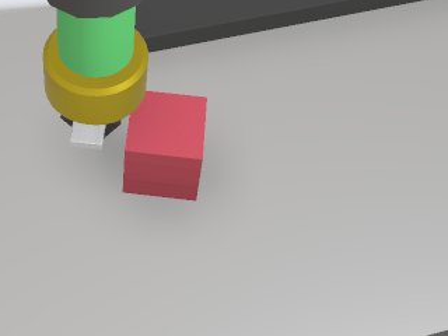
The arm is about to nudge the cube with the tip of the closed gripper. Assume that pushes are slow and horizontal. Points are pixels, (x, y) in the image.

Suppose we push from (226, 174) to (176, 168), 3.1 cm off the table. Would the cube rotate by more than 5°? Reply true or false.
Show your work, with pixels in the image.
In the image, it goes mostly left.
The center of mass is at (164, 145). Projected to the push's height, it's at (165, 138).
The push's line passes below the center of mass.
Pushing left, below the center of mass, turns it clockwise.
Answer: true
